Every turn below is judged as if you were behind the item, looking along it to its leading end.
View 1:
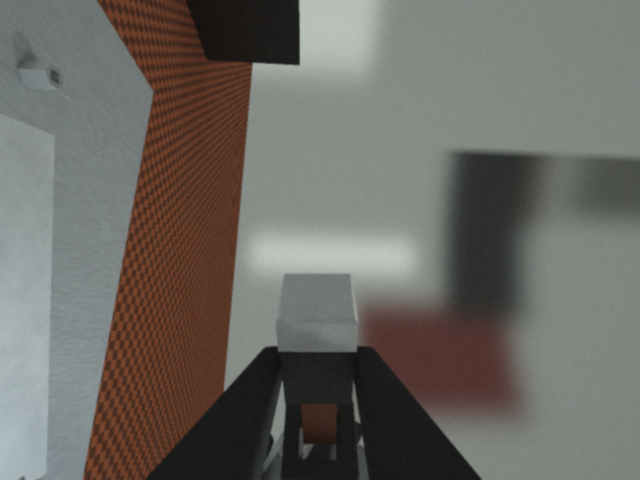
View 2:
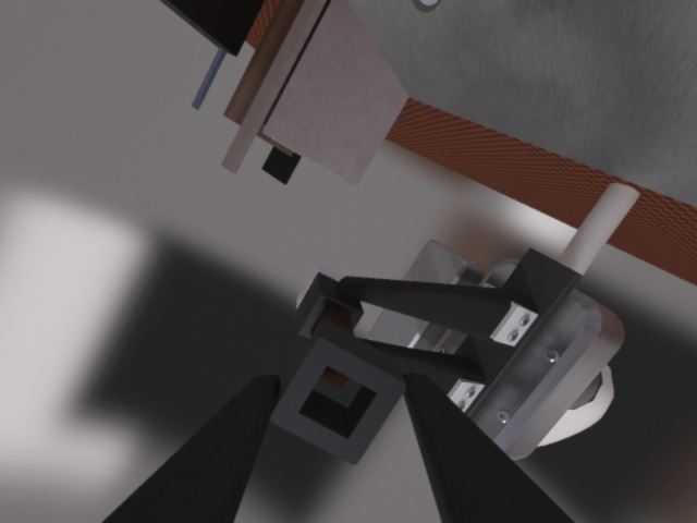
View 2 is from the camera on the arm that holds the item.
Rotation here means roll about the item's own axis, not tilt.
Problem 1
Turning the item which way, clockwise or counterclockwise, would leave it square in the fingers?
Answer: Counterclockwise
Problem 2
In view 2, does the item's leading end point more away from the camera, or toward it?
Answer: Away
